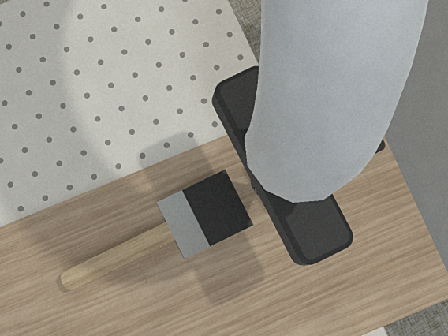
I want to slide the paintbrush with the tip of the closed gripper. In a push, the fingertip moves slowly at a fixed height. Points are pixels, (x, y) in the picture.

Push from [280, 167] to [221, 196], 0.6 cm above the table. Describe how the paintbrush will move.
It slides along with almost no turn.
